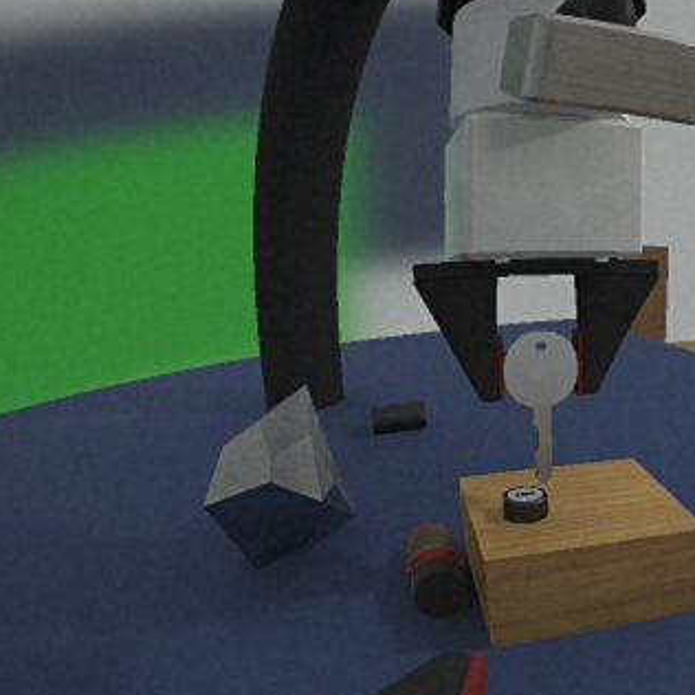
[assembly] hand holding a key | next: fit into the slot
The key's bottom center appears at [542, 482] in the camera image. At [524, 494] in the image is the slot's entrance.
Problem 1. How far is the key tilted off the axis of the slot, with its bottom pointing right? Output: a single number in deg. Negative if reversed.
0

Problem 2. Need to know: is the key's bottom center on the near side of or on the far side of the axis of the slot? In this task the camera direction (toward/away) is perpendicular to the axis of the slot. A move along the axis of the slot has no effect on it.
far side

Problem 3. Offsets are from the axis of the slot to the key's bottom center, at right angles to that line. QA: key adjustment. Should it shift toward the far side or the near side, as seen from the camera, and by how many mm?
Near side, 4.2 mm

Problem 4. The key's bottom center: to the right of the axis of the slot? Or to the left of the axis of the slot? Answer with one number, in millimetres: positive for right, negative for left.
7.0

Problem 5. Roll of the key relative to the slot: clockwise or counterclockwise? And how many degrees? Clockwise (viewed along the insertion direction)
Can't tell exactly from this view: somewhere between 27° clockwise and 28° counterclockwise. I'd look again from closer, or from another side.

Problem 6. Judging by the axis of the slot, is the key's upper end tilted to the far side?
yes

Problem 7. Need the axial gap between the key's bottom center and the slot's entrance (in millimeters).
2.7 mm

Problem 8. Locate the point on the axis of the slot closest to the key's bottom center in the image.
[524, 487]

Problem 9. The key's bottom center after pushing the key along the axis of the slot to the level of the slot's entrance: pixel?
[543, 489]
